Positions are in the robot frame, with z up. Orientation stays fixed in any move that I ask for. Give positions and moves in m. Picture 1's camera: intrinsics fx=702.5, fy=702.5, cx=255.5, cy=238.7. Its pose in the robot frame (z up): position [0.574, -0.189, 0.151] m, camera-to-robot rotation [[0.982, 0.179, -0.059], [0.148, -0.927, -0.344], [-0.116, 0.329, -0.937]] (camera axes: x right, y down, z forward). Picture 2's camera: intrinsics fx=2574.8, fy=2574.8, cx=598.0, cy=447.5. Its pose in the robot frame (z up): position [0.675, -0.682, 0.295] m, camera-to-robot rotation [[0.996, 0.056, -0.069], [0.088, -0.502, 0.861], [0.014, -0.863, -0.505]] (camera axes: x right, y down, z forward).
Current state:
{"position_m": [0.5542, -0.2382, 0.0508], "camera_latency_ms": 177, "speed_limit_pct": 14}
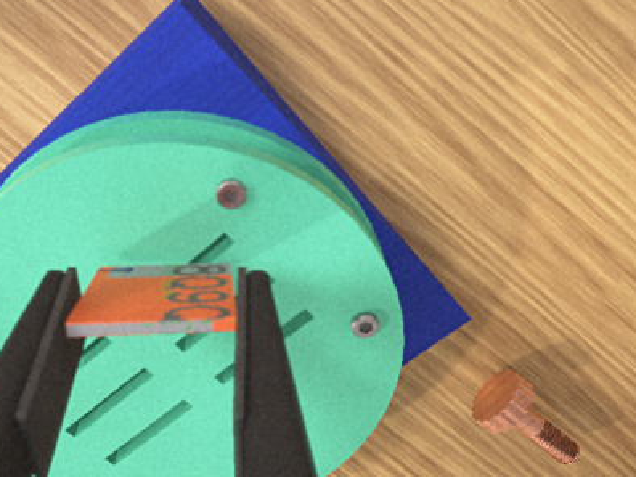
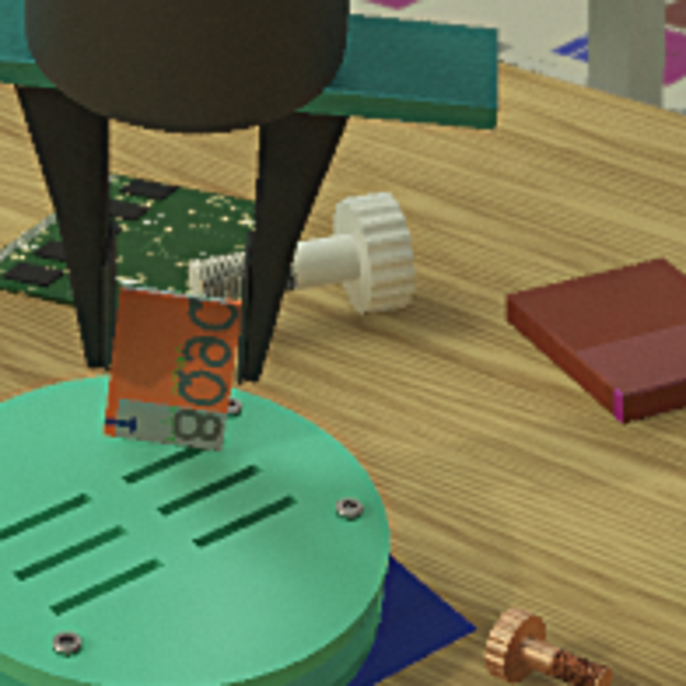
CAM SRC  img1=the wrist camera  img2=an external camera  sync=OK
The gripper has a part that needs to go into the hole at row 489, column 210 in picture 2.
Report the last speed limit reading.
14%

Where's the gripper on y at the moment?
-0.2382 m
